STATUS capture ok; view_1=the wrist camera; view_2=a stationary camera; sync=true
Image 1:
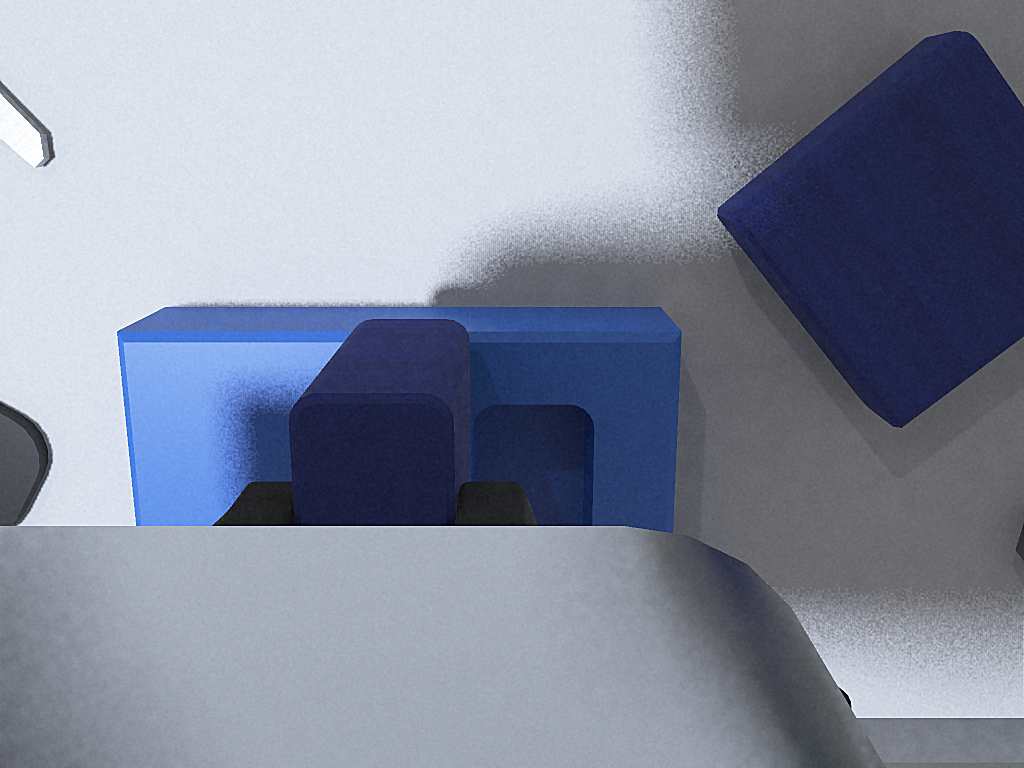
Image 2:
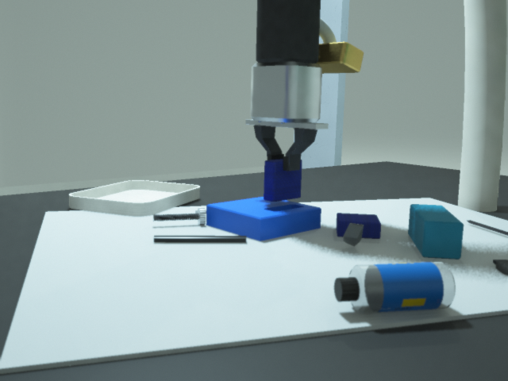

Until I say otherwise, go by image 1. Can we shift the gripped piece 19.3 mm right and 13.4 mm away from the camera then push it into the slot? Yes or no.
Yes. It's already straight, so go ahead.
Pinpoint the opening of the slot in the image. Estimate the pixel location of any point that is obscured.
(532, 547)
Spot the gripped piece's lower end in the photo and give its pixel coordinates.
(414, 467)
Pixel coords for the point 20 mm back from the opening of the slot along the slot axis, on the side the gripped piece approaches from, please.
(535, 605)
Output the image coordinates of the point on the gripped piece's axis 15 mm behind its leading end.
(403, 503)
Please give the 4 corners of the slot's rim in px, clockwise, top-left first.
(472, 404), (594, 404), (588, 679), (474, 679)
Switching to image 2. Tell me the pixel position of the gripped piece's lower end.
(282, 198)
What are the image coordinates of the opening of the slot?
(284, 207)
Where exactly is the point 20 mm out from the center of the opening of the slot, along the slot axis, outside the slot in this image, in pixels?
(285, 189)
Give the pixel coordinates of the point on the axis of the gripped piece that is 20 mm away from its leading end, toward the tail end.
(283, 180)
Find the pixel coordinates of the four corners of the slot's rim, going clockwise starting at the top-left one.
(262, 208), (293, 203), (305, 206), (275, 211)
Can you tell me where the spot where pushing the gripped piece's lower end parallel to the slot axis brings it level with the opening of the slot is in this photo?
(282, 203)
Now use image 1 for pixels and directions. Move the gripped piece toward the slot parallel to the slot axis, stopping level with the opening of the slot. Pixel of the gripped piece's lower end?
(417, 455)
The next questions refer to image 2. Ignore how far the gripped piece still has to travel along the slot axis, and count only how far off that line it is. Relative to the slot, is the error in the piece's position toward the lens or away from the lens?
Away from the lens
